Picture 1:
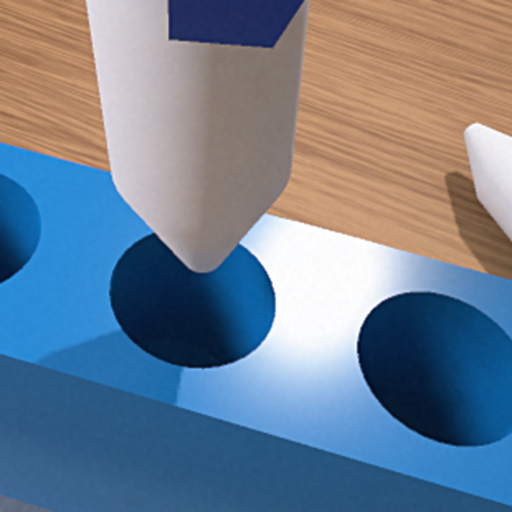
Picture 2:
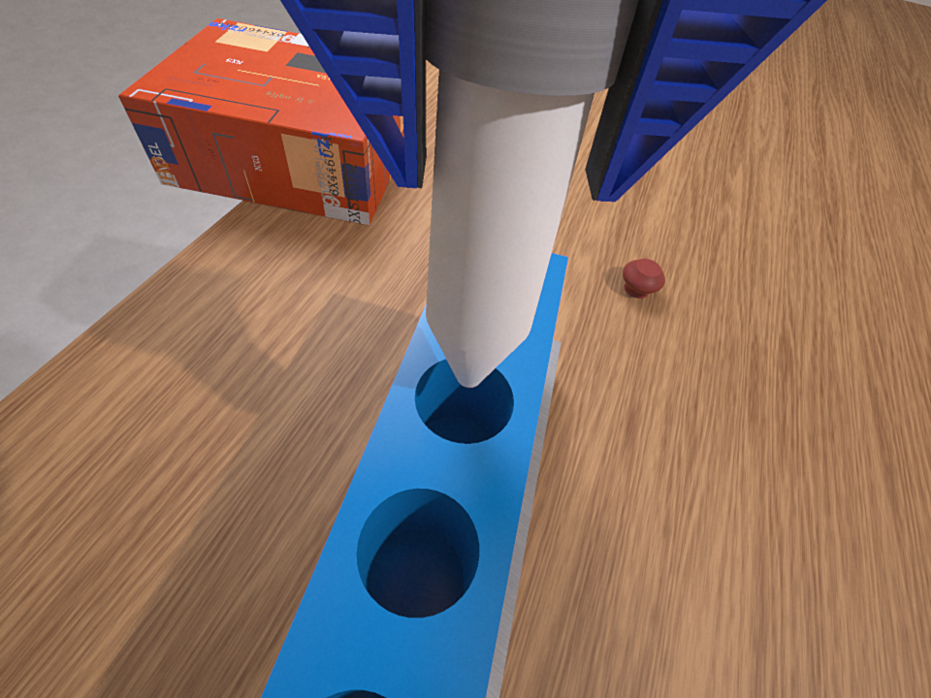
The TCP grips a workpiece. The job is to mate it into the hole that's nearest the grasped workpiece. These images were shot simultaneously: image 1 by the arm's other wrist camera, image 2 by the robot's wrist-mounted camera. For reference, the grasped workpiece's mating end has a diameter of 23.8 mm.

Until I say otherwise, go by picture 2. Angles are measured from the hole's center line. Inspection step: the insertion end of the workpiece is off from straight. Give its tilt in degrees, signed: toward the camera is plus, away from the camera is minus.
9°

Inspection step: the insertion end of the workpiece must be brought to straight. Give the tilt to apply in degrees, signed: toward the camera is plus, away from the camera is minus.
-9°

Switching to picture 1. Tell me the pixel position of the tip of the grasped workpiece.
x=202, y=256

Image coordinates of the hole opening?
x=193, y=293

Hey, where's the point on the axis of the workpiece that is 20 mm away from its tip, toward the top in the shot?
x=200, y=166

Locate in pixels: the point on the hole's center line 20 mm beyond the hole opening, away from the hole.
x=212, y=214

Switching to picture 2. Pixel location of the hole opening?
x=464, y=397

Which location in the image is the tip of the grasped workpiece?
x=468, y=378

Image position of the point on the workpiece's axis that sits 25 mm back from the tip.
x=480, y=303

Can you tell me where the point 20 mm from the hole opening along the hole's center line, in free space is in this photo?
x=472, y=355

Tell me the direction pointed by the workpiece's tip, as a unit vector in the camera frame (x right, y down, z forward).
[-0.10, 0.70, 0.71]

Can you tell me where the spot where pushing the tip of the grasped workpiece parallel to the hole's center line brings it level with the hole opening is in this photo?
x=465, y=397

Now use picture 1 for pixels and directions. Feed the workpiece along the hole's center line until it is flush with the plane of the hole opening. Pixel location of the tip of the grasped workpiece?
x=193, y=293
